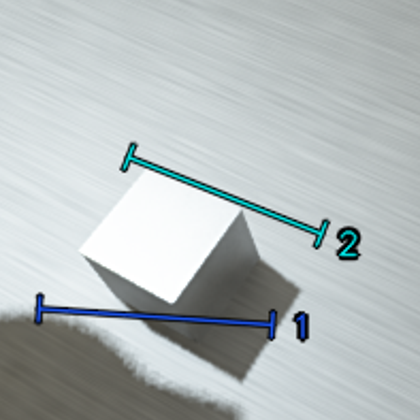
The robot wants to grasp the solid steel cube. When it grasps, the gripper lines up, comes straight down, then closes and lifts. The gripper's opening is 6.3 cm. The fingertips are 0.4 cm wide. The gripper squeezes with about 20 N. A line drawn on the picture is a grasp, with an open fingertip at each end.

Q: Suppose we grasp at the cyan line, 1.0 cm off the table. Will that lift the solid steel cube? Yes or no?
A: No
